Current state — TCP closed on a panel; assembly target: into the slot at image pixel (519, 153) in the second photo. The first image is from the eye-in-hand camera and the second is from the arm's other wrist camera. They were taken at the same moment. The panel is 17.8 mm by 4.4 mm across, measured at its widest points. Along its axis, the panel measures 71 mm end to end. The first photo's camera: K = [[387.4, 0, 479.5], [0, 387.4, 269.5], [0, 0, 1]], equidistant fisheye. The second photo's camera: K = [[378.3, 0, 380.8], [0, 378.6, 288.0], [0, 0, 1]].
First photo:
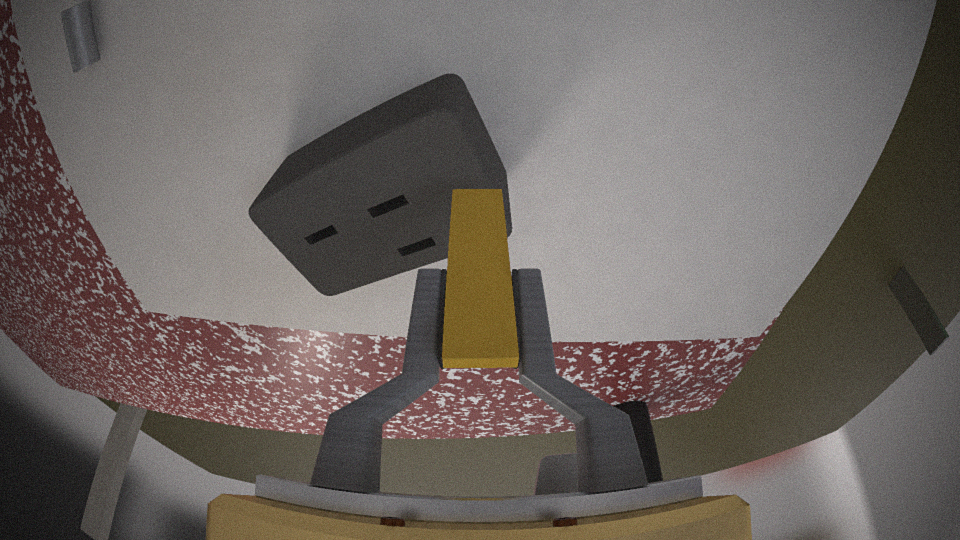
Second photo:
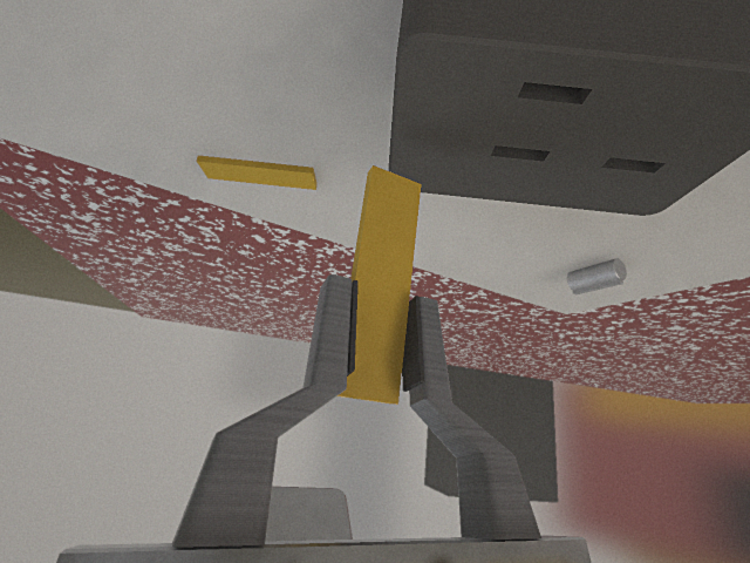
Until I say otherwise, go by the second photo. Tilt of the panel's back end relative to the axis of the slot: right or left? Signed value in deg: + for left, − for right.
1.1
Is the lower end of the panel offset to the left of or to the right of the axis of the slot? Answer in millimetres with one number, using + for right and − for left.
-41
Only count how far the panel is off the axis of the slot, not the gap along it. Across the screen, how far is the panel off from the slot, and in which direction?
41 mm to the left
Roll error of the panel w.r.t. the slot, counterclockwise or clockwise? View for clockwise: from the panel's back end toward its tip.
clockwise
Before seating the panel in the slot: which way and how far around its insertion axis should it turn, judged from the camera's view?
counterclockwise 23.4°
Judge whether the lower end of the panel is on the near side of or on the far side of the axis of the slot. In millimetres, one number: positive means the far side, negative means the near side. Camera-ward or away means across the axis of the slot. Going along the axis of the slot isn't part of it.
-8
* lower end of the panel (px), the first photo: [477, 193]
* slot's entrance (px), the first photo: [387, 206]
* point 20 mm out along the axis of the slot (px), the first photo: [378, 236]
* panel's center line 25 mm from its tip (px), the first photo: [478, 237]
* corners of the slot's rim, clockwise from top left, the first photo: [366, 209], [403, 194], [409, 203], [373, 218]
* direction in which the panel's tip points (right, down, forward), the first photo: [-0.02, -0.70, 0.71]
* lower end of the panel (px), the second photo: [394, 177]
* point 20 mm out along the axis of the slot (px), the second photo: [520, 204]
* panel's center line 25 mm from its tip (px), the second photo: [385, 246]
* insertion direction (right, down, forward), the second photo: [0.10, -0.94, 0.32]
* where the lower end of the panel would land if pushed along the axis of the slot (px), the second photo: [398, 140]
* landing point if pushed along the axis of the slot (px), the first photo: [477, 172]
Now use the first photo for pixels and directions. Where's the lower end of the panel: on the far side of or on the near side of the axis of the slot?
near side
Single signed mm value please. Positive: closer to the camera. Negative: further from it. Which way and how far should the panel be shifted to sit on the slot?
-25
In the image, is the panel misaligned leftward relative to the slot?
No
